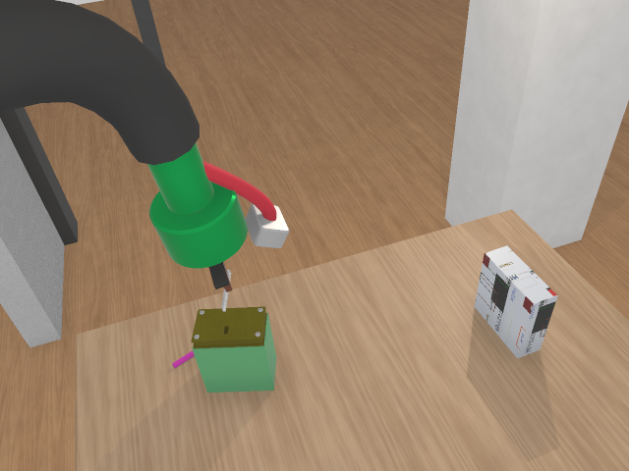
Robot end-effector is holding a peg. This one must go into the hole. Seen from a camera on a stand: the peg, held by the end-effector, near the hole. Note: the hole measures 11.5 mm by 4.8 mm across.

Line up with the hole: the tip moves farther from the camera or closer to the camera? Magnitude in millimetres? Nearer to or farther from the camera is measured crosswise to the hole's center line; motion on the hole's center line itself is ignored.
3 mm closer
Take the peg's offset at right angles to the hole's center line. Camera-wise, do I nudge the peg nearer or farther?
nearer
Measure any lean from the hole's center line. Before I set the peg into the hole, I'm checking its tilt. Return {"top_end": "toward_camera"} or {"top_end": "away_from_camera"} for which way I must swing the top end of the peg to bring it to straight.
{"top_end": "toward_camera"}
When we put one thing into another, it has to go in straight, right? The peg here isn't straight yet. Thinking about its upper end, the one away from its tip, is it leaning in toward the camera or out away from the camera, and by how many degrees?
Out away from the camera, 19.3 degrees.
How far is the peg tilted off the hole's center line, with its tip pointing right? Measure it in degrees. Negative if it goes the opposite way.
-20.9
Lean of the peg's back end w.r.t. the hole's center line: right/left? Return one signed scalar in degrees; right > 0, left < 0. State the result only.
20.9
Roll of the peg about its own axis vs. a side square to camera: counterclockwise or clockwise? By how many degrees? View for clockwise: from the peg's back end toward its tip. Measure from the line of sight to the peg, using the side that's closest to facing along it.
Can't tell exactly from this view: probably between 14.0 degrees clockwise and 19.0 degrees counterclockwise. A closer look or another angle would help.
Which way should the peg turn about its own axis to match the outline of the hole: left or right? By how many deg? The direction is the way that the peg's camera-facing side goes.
Can't tell exactly from this view: probably between 42.0 degrees left and 9.0 degrees left. I'd look again from closer, or from another side.
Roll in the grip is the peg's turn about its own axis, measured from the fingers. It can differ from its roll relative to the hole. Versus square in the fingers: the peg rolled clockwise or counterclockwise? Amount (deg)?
Unclear from this view: probably between 35.0 degrees clockwise and 2.0 degrees clockwise. A closer look or another angle would help.
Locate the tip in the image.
(223, 309)
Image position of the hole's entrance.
(225, 329)
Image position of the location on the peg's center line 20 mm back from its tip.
(226, 292)
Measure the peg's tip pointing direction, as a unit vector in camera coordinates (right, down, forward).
[-0.18, 0.94, 0.28]
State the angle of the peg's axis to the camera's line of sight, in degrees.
64.7
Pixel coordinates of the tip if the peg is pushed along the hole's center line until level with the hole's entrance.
(228, 327)
